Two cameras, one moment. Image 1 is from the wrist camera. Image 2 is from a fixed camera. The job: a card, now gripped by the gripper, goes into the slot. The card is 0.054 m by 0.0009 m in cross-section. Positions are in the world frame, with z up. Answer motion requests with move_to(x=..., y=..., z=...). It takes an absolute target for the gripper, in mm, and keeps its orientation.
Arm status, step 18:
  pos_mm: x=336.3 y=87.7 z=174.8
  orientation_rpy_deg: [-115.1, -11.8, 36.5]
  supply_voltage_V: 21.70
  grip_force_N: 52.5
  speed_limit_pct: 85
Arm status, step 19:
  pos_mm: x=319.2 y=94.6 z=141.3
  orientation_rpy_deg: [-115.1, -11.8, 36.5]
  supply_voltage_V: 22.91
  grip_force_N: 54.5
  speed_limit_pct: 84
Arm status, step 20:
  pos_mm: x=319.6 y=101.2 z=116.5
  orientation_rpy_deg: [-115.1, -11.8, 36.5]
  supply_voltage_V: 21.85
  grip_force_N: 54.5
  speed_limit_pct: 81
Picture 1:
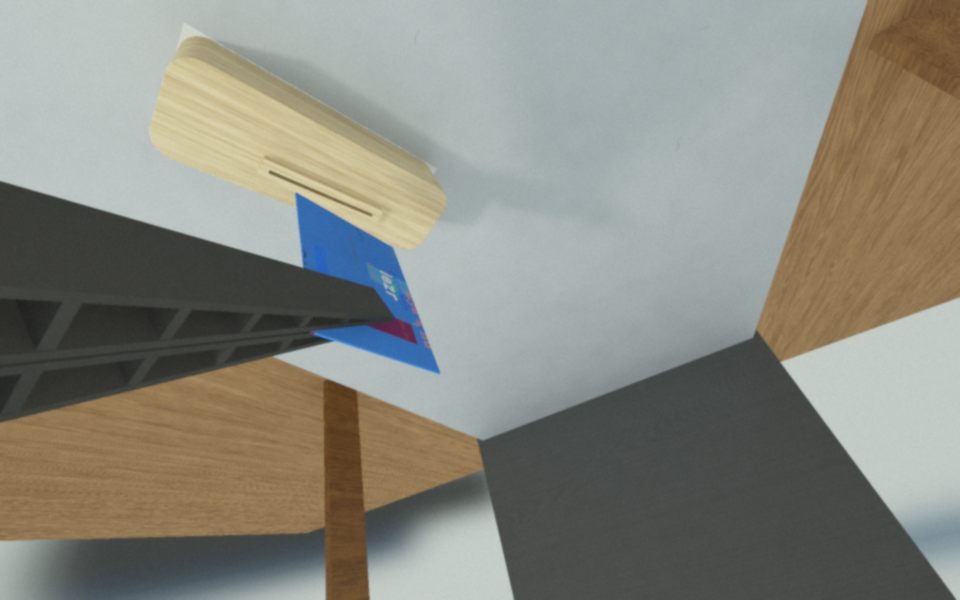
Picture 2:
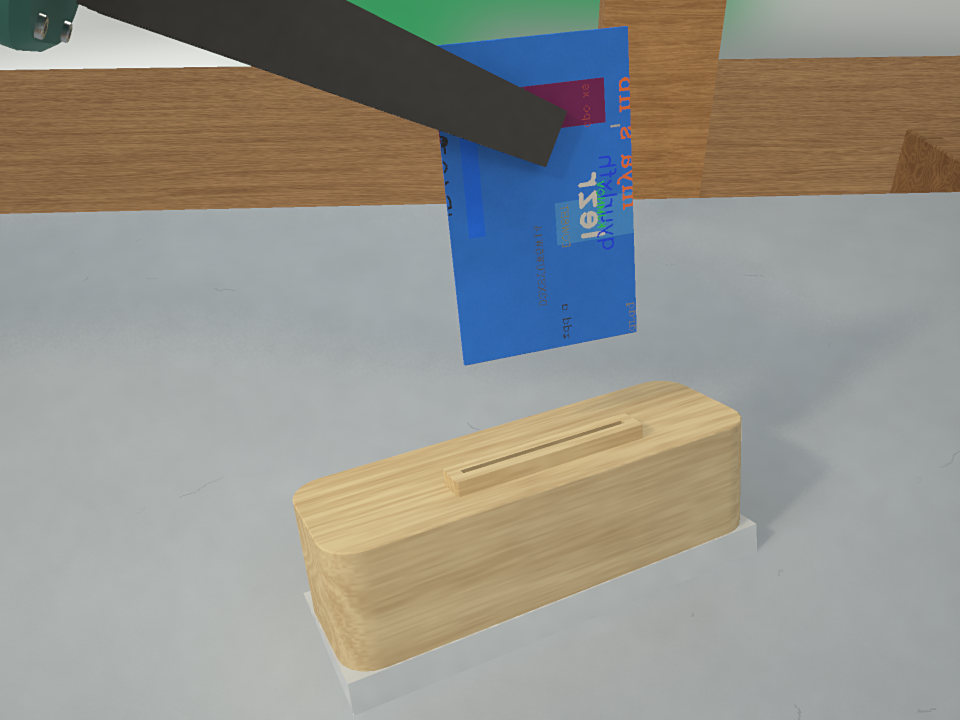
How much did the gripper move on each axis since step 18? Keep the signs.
x=-16.7 y=13.5 z=-58.3
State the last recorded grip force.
54.5 N
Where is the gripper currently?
x=319.6 y=101.2 z=116.5
